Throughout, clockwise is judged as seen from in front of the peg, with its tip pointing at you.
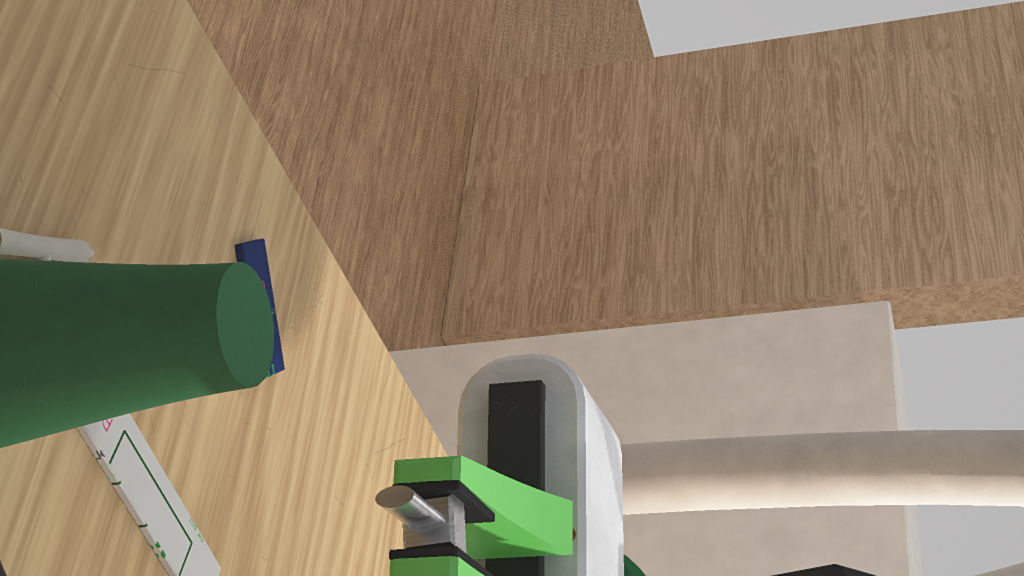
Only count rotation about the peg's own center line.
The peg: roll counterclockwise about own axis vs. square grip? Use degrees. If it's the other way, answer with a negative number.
+5
